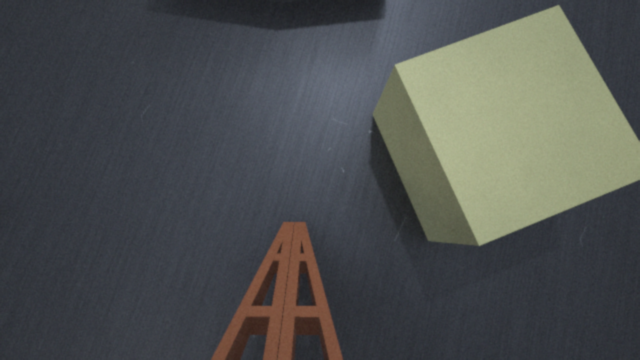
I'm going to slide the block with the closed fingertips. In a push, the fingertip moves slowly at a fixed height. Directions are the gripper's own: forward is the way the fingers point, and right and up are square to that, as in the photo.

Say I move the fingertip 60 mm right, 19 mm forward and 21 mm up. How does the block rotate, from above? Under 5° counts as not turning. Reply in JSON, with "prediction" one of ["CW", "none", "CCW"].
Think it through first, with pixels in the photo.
The push goes from (294, 225) to (441, 157).
In the photo, it goes mostly right.
The center of mass is at (485, 137). Projected to the push's height, it's at (470, 146).
The push's line passes through the center of mass.
Pushing right, through the center of mass, slides it with almost no turn.
Answer: {"prediction": "none"}
